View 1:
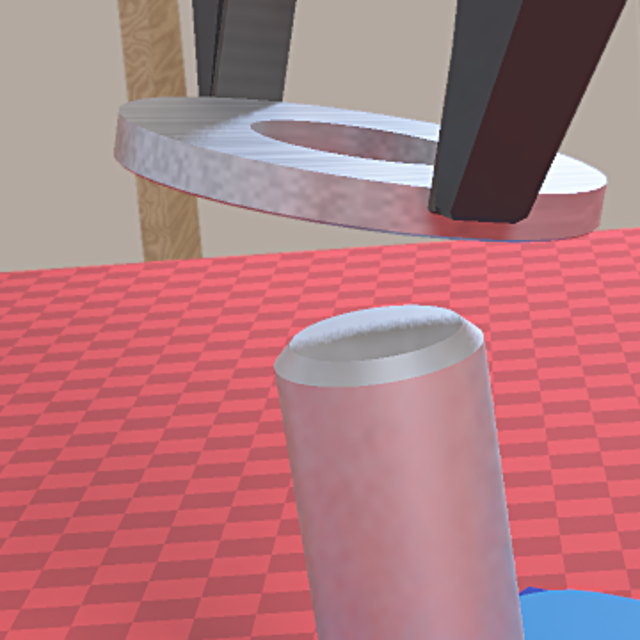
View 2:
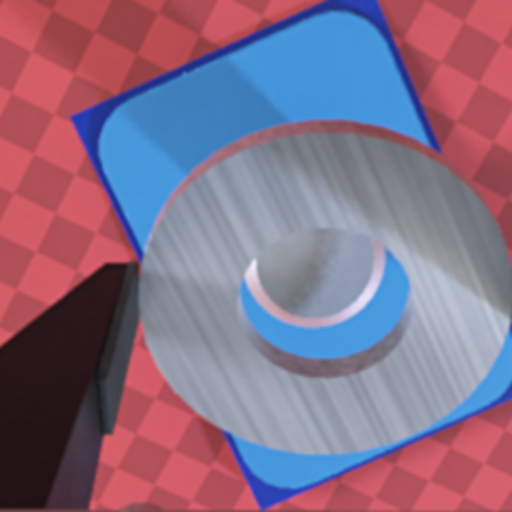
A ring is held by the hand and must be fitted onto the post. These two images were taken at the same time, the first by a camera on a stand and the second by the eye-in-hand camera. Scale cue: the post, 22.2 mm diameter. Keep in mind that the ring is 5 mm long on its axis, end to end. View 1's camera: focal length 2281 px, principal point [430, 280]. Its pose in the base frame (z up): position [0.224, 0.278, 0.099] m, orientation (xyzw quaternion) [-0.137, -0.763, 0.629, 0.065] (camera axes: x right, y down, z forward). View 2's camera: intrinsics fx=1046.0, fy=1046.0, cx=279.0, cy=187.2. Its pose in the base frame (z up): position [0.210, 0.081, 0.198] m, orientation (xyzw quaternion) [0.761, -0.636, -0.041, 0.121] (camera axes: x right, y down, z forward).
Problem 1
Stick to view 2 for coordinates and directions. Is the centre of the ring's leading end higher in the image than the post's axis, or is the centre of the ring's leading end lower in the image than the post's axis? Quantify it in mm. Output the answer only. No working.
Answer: lower, 0.3 mm

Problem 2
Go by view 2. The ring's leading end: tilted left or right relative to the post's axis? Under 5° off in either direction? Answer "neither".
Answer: neither

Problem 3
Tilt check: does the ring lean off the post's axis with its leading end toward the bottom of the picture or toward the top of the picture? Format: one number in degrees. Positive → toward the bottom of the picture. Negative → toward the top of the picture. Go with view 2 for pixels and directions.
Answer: -17

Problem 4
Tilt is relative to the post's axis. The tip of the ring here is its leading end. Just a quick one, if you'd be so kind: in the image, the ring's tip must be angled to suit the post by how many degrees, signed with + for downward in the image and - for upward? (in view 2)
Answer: +17°

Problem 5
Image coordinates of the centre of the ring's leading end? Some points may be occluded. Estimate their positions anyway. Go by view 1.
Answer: [357, 187]

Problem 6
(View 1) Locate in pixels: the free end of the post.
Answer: [376, 332]

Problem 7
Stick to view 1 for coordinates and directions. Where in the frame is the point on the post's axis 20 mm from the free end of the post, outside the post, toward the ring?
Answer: [348, 146]

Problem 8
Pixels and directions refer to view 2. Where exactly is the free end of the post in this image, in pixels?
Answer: [314, 260]

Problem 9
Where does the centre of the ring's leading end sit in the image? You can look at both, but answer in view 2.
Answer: [324, 287]

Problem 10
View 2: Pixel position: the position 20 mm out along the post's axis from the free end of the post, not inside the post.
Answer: [327, 293]

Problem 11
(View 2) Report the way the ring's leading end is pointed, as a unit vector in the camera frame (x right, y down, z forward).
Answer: [0.00, -0.43, 0.90]

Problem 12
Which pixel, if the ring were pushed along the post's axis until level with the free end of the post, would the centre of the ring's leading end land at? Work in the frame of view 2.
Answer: [314, 262]

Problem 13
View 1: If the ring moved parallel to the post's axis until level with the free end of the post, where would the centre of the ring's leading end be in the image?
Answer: [378, 331]
